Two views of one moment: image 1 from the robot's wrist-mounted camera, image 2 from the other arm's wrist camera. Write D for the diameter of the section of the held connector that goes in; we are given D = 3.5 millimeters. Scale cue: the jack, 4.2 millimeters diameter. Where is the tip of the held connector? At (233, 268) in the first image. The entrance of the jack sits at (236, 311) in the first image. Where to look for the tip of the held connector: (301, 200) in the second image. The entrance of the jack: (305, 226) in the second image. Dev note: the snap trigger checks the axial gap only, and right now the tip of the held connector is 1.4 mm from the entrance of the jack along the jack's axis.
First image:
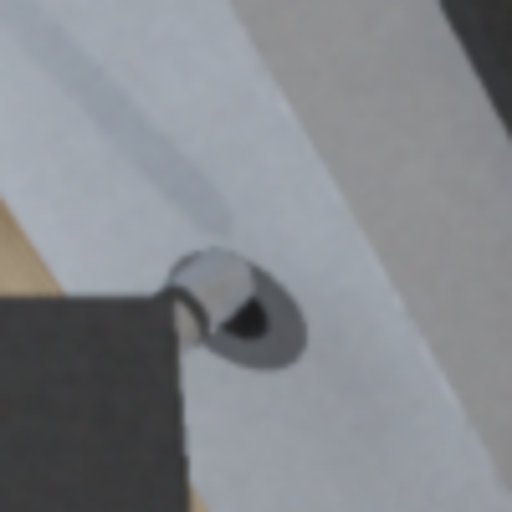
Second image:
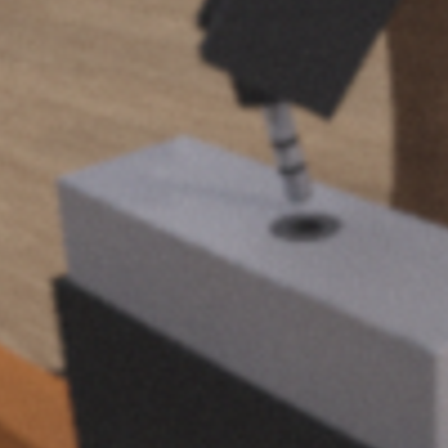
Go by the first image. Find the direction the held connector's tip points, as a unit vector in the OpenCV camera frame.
[0.67, -0.56, 0.49]
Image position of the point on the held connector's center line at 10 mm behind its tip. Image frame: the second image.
(280, 125)
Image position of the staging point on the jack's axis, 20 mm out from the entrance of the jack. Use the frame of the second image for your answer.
(297, 65)
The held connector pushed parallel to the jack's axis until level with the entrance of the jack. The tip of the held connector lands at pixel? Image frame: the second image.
(301, 210)
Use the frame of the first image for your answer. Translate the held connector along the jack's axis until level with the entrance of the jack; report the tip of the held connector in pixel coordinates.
(244, 252)
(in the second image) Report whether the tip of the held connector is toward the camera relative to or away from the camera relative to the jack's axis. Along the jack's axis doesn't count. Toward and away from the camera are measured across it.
away
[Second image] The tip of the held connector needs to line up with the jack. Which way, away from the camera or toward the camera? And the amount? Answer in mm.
4.9 mm toward
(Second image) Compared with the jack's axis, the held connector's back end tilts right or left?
left
